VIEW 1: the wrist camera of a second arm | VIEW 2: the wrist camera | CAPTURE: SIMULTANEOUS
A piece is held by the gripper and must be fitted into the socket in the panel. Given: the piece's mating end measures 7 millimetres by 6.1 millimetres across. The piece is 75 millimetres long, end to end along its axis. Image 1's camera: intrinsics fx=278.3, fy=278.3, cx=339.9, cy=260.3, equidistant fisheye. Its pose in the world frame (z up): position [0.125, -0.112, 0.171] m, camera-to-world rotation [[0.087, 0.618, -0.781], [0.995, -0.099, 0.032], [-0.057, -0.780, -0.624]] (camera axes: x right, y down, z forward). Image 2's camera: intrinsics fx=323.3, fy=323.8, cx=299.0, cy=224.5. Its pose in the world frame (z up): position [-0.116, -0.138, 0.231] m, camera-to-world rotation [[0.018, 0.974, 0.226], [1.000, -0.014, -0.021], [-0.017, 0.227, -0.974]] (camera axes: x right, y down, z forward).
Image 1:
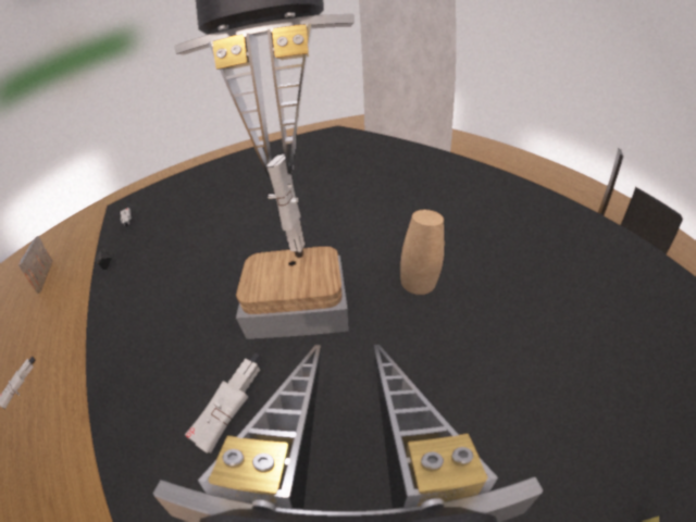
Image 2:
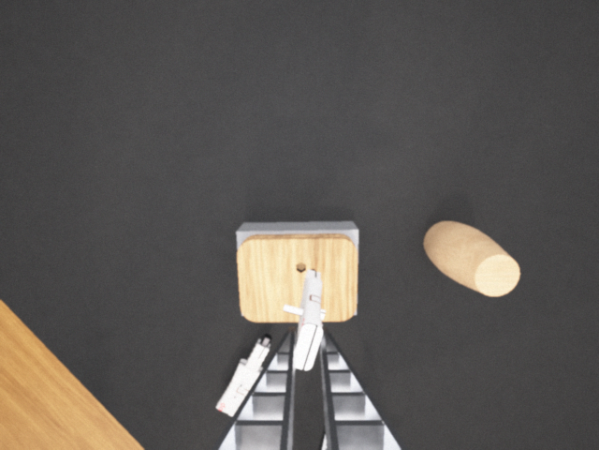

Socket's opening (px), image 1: (292, 263)
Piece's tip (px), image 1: (299, 255)
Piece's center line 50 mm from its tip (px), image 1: (285, 195)
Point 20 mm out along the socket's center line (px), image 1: (288, 242)
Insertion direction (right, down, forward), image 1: [0.06, 0.78, 0.62]
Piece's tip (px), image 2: (312, 273)
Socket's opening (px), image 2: (301, 267)
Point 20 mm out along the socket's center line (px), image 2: (300, 280)
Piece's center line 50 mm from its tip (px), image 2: (309, 314)
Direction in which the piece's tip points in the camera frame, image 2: [0.07, -0.23, 0.97]
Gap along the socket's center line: 8 mm
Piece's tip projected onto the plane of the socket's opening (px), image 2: (312, 269)
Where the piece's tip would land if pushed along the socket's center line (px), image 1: (301, 263)

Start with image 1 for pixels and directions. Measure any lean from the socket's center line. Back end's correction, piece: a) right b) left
a

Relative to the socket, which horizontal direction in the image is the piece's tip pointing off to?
Right

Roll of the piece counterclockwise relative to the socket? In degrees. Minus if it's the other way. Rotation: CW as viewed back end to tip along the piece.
-16

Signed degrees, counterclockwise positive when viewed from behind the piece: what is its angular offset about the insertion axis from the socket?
-16

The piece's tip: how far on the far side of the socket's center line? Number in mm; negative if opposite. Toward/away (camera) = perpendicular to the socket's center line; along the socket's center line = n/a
-2

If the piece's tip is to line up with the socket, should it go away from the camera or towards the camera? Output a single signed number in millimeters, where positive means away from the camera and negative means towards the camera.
2
